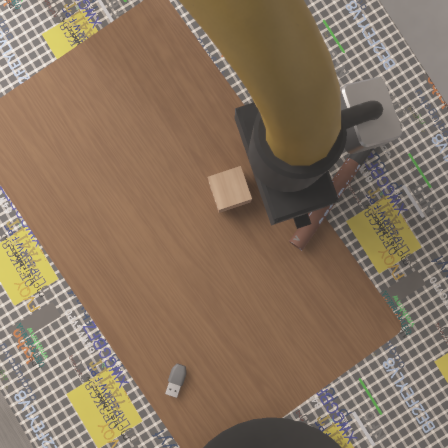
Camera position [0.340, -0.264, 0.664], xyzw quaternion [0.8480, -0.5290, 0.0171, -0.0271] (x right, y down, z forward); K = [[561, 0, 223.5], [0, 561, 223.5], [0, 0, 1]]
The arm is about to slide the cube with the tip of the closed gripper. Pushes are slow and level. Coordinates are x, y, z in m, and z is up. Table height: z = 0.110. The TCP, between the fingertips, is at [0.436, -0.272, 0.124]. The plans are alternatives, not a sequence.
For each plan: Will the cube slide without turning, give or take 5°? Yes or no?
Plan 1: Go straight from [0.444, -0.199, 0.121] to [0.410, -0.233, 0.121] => Yes
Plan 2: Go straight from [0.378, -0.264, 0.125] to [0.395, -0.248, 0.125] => Yes
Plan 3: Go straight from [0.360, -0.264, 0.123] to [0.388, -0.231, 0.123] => No
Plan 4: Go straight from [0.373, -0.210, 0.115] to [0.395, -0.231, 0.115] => Yes
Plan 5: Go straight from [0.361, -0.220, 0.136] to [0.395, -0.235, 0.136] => Yes
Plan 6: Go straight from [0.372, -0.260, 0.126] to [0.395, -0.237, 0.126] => No
